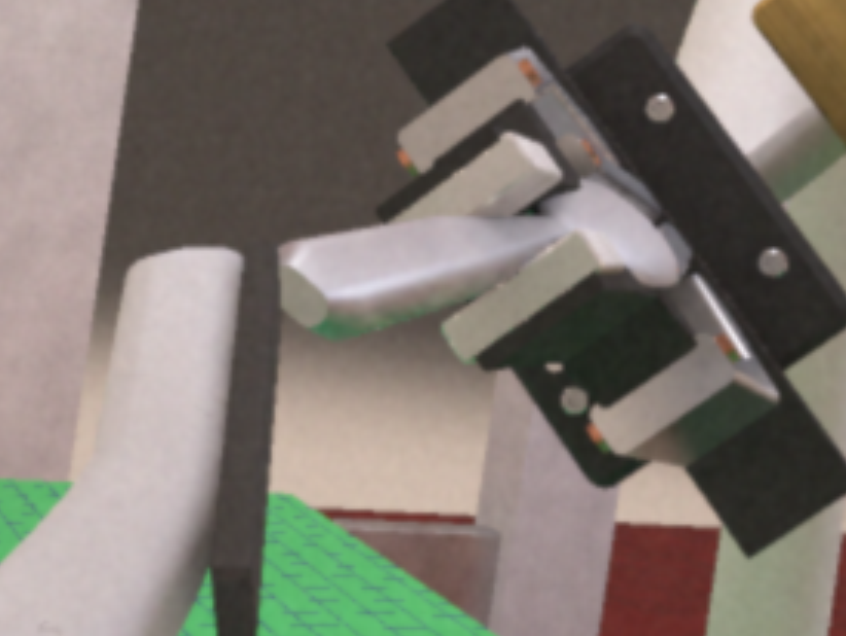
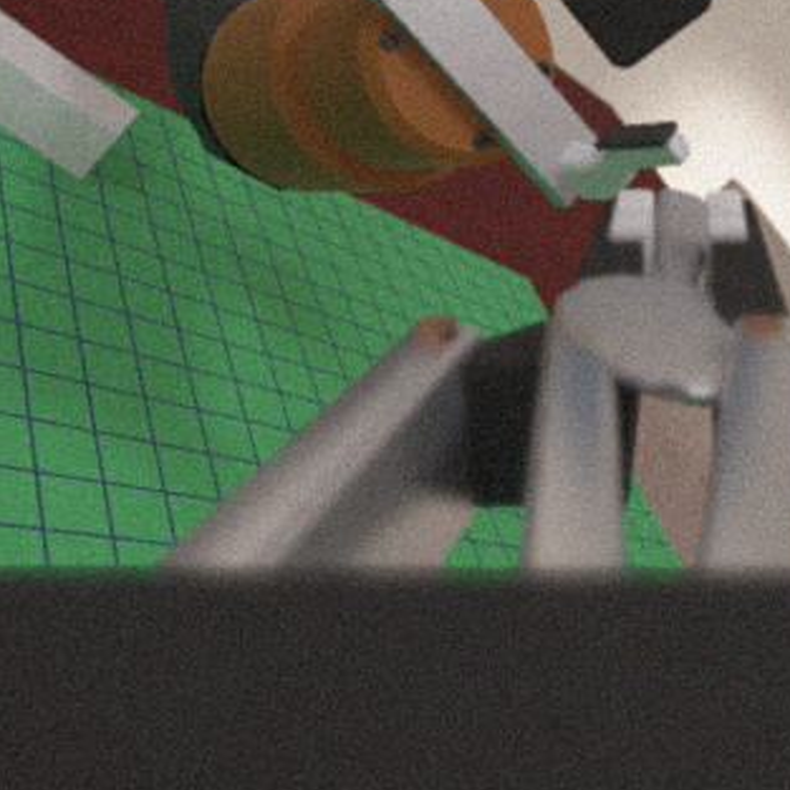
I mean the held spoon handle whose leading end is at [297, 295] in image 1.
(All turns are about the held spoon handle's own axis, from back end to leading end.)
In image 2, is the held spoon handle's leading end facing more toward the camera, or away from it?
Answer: Away
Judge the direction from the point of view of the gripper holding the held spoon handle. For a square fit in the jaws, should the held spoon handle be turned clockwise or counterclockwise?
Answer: Counterclockwise
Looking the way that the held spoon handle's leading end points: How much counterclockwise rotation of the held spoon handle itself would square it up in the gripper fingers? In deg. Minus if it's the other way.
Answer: 15.6
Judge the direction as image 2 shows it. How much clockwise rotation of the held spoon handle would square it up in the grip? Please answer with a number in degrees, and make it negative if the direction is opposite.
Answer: -15.6
